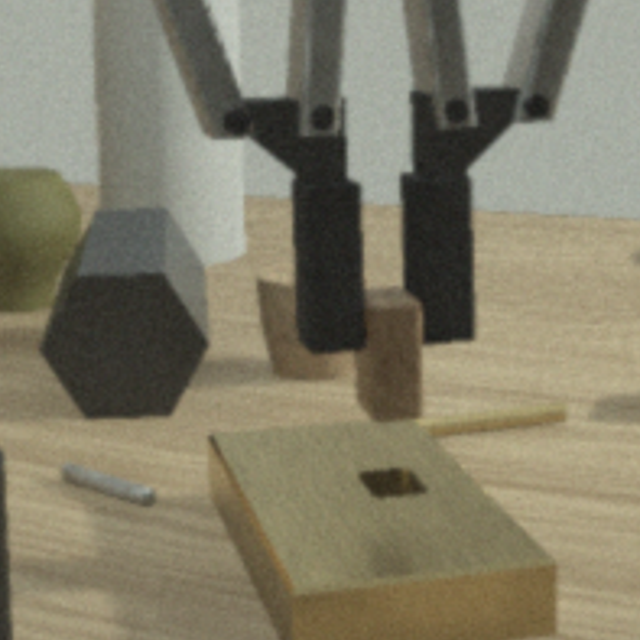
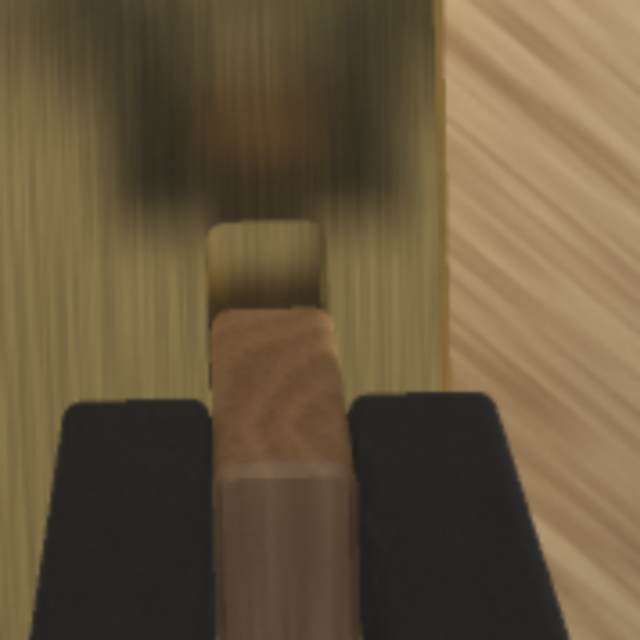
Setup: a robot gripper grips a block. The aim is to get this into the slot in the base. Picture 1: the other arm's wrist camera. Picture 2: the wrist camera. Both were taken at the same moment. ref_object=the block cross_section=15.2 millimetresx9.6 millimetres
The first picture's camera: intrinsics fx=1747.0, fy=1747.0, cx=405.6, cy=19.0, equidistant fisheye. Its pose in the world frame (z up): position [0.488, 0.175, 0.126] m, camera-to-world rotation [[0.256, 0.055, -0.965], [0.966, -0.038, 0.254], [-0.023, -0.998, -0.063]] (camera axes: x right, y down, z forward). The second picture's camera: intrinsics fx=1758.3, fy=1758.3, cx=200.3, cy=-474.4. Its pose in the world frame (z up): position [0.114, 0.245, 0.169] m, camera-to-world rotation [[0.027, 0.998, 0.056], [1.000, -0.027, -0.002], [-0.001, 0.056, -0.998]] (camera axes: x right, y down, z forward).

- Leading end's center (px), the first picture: (389, 410)
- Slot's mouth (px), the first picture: (391, 482)
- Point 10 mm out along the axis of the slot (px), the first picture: (390, 431)
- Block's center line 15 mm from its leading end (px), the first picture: (387, 331)
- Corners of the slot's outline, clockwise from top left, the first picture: (353, 472), (408, 466), (431, 493), (374, 499)
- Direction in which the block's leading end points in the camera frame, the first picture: [0.02, 1.00, 0.06]
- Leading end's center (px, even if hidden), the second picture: (274, 398)
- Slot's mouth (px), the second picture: (267, 312)
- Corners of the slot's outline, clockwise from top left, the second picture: (203, 222), (326, 219), (330, 401), (208, 405)
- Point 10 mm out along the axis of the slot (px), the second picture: (272, 375)
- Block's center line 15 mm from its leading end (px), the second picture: (282, 517)
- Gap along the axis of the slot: 13.8 mm
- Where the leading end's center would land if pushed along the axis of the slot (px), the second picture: (267, 310)
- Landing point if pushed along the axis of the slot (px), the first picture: (391, 482)
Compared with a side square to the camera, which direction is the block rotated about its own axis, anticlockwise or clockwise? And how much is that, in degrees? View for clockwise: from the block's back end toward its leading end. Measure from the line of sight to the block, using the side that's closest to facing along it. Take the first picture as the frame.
14 degrees anticlockwise
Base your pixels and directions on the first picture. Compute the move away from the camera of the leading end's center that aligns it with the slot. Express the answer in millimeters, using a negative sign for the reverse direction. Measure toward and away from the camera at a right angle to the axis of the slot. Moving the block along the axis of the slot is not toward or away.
-0.2
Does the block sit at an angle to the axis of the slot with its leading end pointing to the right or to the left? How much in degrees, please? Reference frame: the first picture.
0 degrees
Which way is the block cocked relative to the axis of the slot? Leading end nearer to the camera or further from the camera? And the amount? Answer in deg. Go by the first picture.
0 degrees
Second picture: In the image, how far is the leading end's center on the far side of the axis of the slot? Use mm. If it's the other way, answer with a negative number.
-0.2
